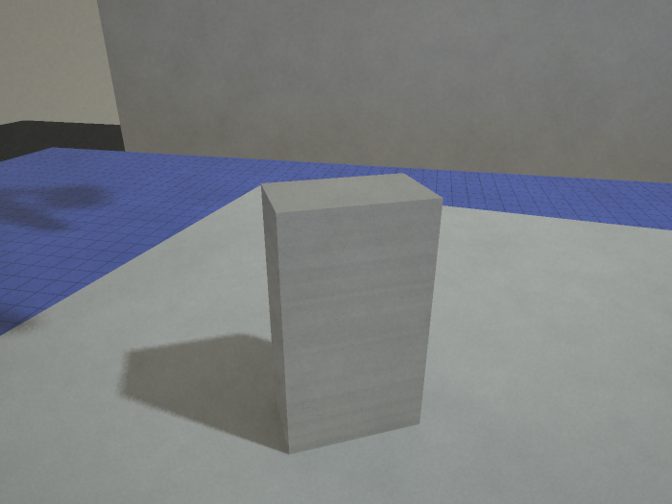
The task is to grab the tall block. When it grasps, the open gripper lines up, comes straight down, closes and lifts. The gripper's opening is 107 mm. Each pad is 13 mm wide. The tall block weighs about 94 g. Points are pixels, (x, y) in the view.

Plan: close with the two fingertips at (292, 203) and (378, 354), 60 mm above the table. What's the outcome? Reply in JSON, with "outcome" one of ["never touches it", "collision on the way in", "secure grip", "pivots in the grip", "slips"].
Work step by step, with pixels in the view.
Way in: clear.
The fingers overlap it by 23 mm from their tips.
Width at the pads: 28 mm
Once gripped, the pads press on it head-on.
Weight: about 94 g
Center of mass: (346, 313), 6 mm horizontally from the middle of where it's gripped
The pads can hold that.
Answer: {"outcome": "secure grip"}
